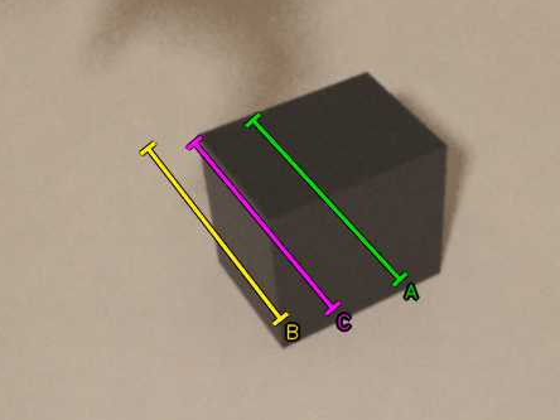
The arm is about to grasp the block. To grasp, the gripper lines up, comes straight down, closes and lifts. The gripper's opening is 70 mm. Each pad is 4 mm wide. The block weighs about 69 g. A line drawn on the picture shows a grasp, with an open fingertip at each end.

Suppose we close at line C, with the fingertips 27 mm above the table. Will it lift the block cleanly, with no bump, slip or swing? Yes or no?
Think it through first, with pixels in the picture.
Open fingertips: (194, 142) and (332, 308)
Way in: clear.
The fingers overlap it by 17 mm from their tips.
Width at the pads: 35 mm
Once gripped, the pads press on it head-on.
Weight: about 69 g
Center of mass: (325, 207), 18 mm horizontally from the middle of where it's gripped
The pads can hold that.
Answer: Yes
